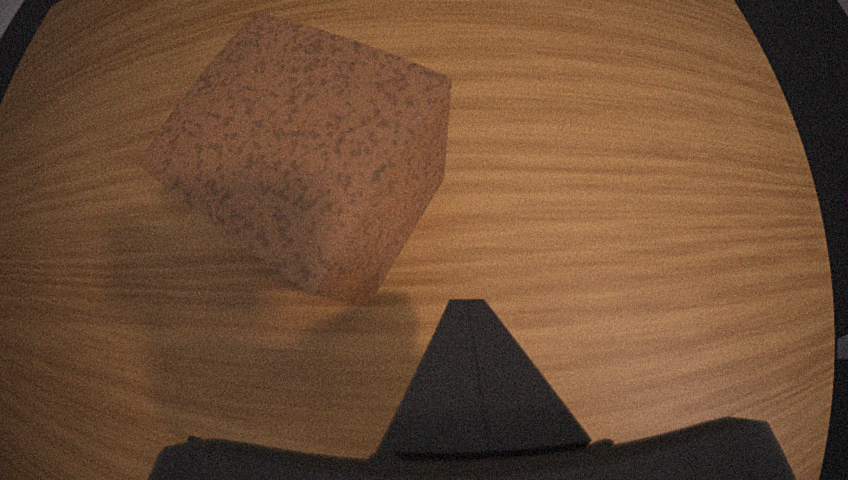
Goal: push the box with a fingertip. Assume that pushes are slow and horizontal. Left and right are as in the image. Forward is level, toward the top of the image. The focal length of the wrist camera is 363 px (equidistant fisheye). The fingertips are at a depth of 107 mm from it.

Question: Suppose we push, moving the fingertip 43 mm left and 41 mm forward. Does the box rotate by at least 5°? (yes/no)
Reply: no
